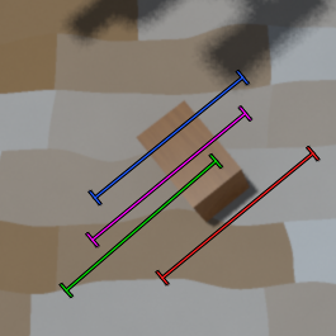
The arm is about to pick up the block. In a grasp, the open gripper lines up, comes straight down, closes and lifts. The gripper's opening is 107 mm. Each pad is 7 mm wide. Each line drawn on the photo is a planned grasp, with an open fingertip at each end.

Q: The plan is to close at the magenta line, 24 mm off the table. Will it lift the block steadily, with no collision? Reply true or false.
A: true
